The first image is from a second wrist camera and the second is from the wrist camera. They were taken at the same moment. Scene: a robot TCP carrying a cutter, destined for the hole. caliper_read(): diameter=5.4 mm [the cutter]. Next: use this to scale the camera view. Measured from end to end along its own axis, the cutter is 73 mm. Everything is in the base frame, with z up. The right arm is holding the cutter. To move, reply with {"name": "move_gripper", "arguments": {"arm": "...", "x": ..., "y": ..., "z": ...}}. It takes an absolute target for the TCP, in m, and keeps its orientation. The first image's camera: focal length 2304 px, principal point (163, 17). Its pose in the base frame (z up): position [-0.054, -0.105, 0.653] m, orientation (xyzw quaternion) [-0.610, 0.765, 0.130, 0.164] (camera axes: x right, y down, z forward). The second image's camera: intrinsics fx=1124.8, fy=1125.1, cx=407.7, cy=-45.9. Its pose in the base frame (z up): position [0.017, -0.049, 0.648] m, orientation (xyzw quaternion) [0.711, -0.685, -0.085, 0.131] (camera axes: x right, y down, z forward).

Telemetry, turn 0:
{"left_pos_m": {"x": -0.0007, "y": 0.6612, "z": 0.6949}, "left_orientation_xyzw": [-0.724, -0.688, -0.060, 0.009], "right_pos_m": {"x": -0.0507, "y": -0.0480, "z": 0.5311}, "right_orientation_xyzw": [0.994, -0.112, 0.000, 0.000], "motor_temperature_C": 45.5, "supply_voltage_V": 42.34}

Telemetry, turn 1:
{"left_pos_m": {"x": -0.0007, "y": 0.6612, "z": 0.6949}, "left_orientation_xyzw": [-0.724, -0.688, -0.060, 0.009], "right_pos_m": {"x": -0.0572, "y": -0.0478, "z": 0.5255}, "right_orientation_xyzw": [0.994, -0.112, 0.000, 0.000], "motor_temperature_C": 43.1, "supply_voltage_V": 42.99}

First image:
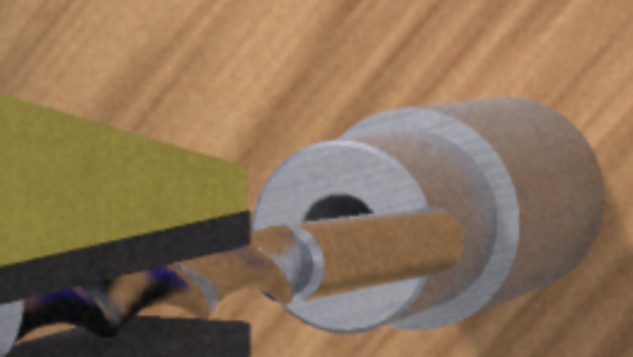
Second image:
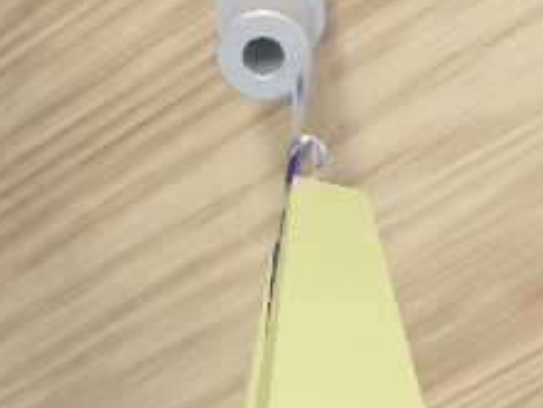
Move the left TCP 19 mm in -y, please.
{"name": "move_gripper", "arguments": {"arm": "left", "x": -0.0007, "y": 0.6422, "z": 0.6949}}
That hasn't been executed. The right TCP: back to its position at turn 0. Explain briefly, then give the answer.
Now at {"x": -0.0572, "y": -0.0478, "z": 0.5255}
Move by {"x": 0.0065, "y": -0.0002, "z": 0.0056}
x: -0.0572 + 0.0065 = -0.0507
y: -0.0478 - 0.0002 = -0.0480
z: 0.5255 + 0.0056 = 0.5311
So: {"name": "move_gripper", "arguments": {"arm": "right", "x": -0.0507, "y": -0.0480, "z": 0.5311}}
